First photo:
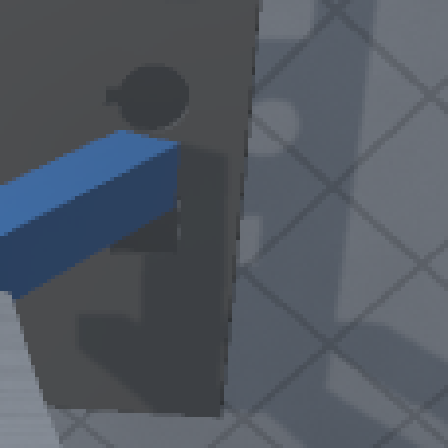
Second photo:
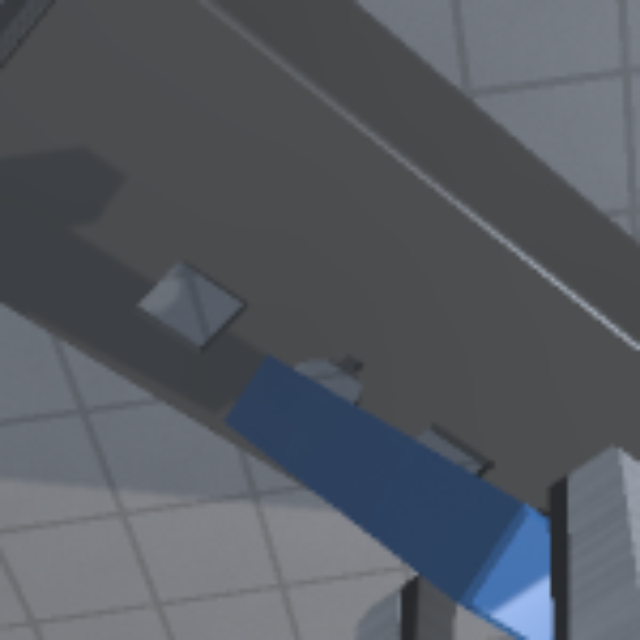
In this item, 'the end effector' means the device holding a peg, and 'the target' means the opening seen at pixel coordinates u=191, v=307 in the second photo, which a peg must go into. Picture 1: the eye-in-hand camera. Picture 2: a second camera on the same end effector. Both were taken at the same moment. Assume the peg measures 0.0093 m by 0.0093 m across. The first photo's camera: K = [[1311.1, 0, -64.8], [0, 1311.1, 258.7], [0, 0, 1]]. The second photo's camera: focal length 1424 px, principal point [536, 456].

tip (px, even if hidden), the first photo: [149, 167]
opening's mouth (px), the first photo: [145, 226]
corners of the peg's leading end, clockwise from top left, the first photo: [125, 133], [177, 145], [173, 201], [122, 188]
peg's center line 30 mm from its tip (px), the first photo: [21, 234]
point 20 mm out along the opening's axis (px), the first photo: [146, 284]
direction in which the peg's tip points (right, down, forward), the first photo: [0.63, -0.32, 0.70]
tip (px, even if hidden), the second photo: [275, 407]
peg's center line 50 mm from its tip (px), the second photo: [455, 528]
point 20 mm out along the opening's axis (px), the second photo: [178, 413]
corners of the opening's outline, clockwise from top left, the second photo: [182, 257], [250, 303], [200, 355], [131, 311]
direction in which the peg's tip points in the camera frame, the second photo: [-0.47, -0.24, 0.85]
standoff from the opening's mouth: 0.0089 m
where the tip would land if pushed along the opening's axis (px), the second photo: [277, 362]
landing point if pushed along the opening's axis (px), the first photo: [148, 145]
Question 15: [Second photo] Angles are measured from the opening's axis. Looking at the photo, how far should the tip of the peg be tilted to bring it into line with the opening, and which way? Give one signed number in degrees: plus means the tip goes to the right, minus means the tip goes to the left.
17°
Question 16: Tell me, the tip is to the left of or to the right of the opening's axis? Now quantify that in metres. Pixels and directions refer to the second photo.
right, 0.0105 m
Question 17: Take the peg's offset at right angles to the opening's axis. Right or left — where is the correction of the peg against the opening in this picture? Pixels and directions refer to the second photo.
Left
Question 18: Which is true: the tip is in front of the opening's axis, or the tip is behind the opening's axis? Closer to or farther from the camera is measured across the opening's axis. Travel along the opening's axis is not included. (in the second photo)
behind
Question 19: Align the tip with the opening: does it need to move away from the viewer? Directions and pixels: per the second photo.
no
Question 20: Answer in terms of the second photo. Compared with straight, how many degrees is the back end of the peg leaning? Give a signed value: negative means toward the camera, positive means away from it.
-27°
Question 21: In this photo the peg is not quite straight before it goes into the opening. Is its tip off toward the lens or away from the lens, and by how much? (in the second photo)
Away from the lens, 27°
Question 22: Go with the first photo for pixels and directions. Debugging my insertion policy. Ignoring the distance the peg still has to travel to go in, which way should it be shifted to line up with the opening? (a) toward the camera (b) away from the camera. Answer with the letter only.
b
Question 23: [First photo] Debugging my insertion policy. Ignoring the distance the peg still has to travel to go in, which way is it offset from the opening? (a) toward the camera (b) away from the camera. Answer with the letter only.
a
